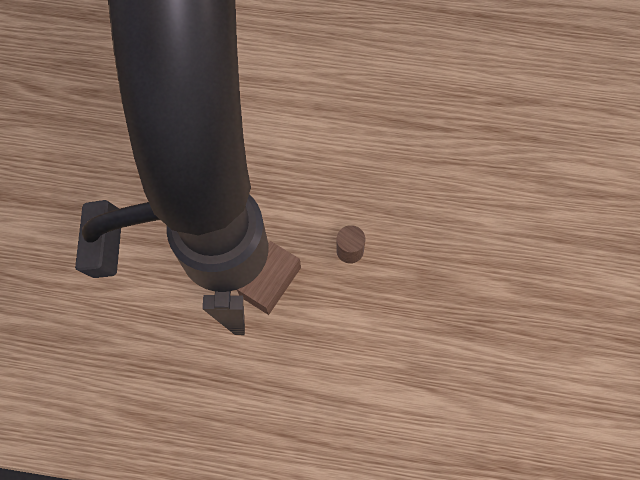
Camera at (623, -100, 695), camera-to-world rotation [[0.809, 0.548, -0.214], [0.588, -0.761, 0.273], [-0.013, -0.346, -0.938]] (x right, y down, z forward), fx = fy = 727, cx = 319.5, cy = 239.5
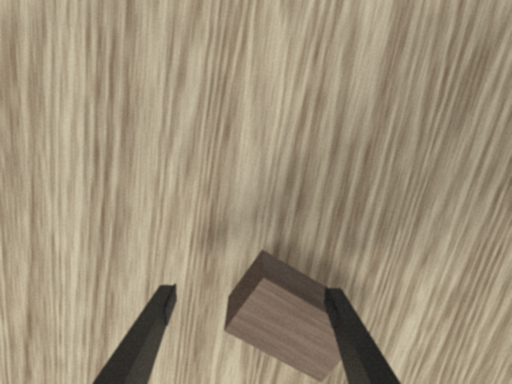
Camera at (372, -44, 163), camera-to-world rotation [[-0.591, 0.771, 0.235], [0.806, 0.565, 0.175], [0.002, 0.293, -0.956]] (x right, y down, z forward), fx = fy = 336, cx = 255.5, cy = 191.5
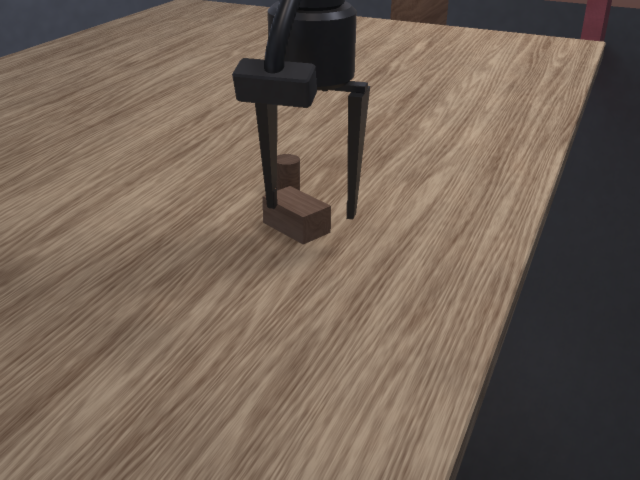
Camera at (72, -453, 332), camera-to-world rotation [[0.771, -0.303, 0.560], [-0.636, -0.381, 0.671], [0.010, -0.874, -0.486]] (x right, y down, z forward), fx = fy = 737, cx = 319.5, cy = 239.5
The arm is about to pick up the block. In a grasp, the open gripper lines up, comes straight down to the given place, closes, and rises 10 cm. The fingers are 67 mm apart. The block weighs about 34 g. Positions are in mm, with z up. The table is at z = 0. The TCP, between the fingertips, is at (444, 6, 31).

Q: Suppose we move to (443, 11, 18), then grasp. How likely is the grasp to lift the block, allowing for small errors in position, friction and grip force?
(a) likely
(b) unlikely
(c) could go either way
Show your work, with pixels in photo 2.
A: Open fingertips: (193, 279) and (329, 281)
Their height above the table: 18 mm
Way in: clear.
The fingers overlap it by 11 mm from their tips.
They meet a corner or a slope.
That's too steep for friction to hold.
Answer: b

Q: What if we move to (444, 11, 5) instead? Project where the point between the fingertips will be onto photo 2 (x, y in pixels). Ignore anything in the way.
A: (258, 268)

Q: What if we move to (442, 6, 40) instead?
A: (254, 300)
